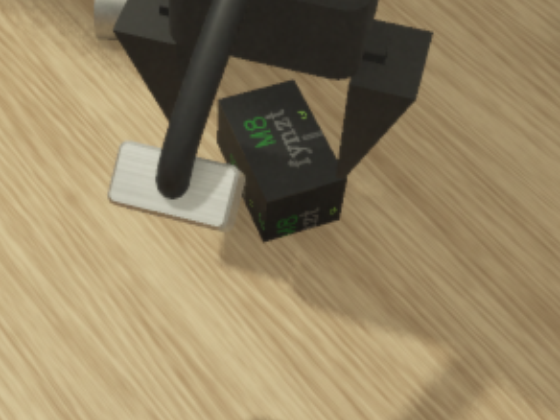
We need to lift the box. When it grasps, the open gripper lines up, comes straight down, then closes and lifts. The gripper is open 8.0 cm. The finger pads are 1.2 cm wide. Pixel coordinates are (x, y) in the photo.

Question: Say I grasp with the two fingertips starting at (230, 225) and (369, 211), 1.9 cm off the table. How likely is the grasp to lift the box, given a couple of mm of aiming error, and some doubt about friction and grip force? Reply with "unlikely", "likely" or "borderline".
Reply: borderline
